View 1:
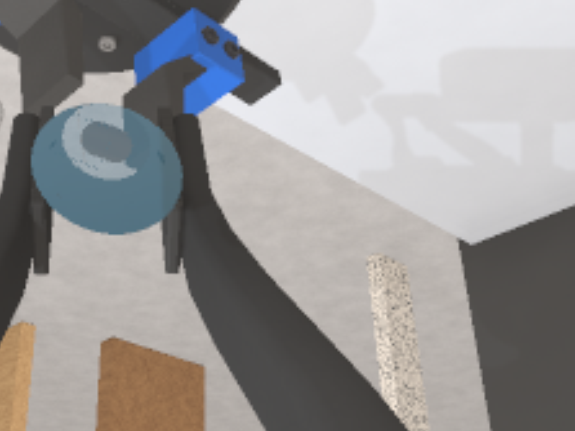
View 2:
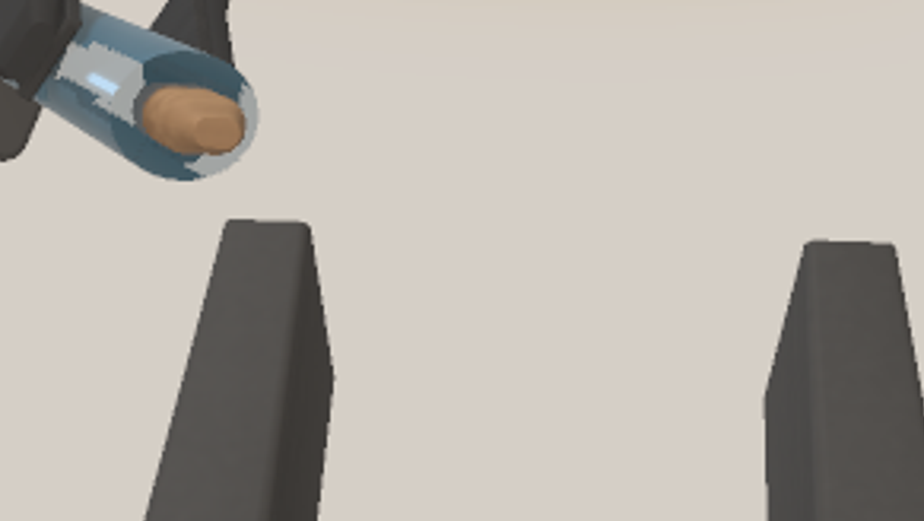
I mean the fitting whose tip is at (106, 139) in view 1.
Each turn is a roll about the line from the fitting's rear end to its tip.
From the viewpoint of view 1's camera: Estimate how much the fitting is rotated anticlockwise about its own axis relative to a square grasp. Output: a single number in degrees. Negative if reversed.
-21
